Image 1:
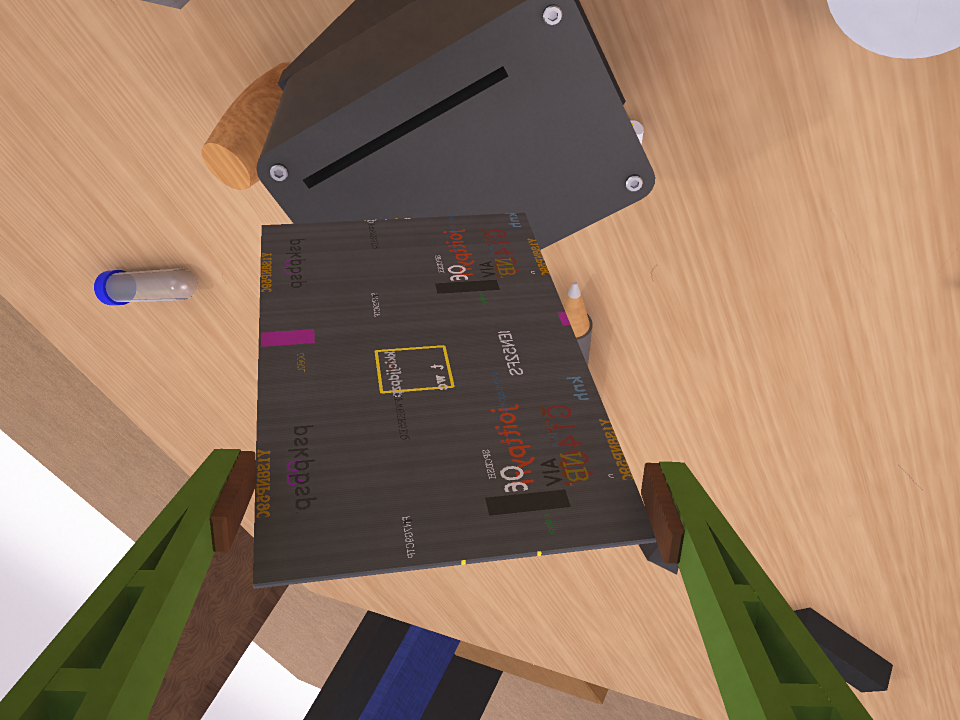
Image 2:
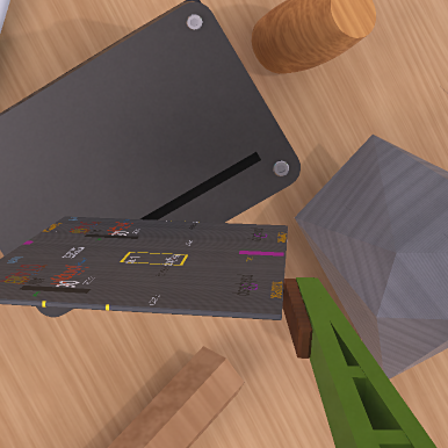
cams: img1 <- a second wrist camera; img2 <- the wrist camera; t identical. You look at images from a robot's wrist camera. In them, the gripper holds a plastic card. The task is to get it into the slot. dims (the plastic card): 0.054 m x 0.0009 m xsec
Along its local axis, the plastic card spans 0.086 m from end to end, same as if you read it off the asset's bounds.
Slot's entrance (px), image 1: (402, 129)
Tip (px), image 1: (396, 220)
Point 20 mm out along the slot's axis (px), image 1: (400, 165)
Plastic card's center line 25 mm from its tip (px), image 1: (410, 291)
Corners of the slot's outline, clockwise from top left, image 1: (302, 179), (503, 65), (508, 76), (308, 188)
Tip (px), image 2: (174, 222)
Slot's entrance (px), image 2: (171, 206)
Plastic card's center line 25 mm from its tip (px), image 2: (160, 240)
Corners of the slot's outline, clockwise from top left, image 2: (83, 251), (256, 151), (261, 160), (88, 259)
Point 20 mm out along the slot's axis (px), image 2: (171, 222)
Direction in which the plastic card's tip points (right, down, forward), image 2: [0.19, -0.07, 0.98]
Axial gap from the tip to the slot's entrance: 37.9 mm
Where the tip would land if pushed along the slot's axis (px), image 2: (173, 192)
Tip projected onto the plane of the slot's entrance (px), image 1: (400, 145)
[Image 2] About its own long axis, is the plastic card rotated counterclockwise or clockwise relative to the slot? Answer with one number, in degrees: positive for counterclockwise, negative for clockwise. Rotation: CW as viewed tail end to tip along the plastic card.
-31
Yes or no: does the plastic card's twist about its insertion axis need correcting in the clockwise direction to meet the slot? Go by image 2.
No
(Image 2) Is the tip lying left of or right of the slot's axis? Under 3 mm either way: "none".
none
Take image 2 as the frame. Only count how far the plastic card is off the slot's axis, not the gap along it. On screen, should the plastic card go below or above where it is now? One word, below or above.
below
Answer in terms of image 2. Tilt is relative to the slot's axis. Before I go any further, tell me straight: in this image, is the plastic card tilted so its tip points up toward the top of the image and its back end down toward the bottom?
No
